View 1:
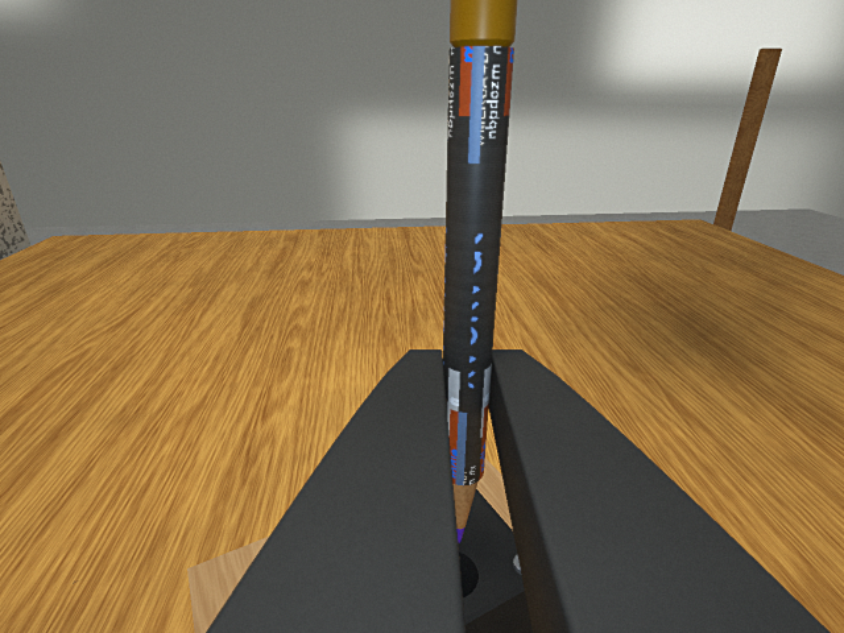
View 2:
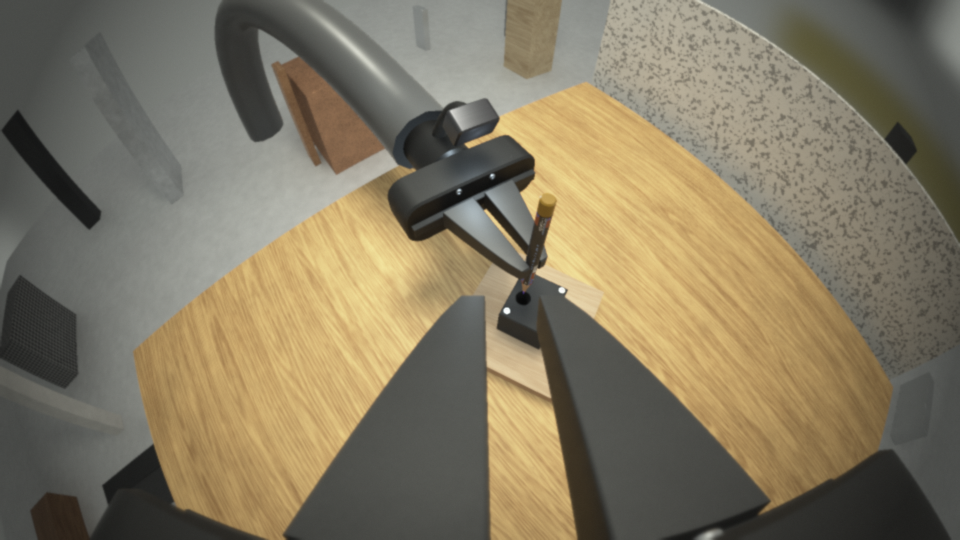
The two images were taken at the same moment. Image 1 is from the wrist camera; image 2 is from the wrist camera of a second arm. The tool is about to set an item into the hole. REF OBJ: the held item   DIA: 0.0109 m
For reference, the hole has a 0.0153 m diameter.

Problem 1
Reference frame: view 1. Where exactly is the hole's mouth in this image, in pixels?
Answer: [451, 574]
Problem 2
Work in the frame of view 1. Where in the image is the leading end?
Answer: [458, 540]
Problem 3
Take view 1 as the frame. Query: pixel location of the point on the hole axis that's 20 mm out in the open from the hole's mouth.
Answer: [453, 523]
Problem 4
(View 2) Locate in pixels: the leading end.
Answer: [523, 292]
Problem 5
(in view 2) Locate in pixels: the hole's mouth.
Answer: [523, 298]
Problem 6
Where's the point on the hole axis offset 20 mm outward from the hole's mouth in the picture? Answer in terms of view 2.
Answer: [525, 288]
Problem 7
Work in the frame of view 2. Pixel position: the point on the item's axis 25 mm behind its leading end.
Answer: [527, 280]
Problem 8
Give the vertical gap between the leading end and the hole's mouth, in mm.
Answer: 13
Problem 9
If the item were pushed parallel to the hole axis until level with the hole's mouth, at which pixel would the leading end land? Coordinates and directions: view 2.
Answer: [521, 299]
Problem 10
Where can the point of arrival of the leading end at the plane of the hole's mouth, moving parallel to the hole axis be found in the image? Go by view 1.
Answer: [457, 574]
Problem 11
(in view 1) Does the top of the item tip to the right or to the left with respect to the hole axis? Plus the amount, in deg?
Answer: 0°
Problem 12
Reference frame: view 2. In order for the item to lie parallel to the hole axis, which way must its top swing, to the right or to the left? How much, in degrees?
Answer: 0°
